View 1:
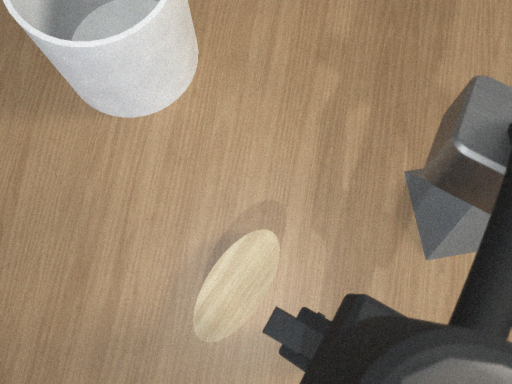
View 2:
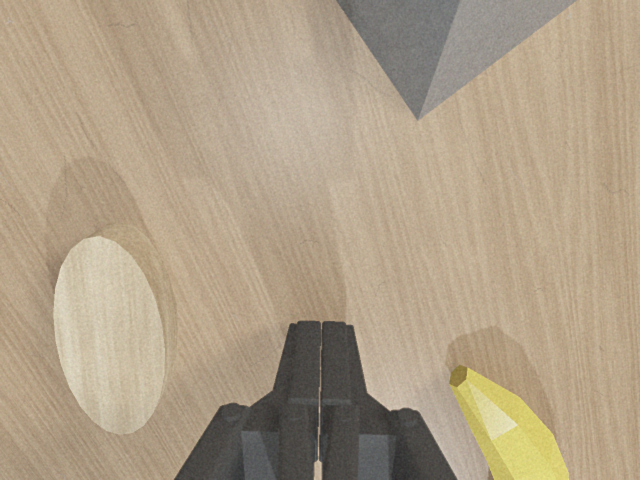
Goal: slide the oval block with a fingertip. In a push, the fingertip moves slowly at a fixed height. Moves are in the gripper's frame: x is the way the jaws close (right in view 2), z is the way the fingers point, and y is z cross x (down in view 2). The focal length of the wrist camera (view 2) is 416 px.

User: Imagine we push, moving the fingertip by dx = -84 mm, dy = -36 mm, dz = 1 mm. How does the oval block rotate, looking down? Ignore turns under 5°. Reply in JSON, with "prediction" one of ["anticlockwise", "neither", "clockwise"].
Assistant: {"prediction": "anticlockwise"}
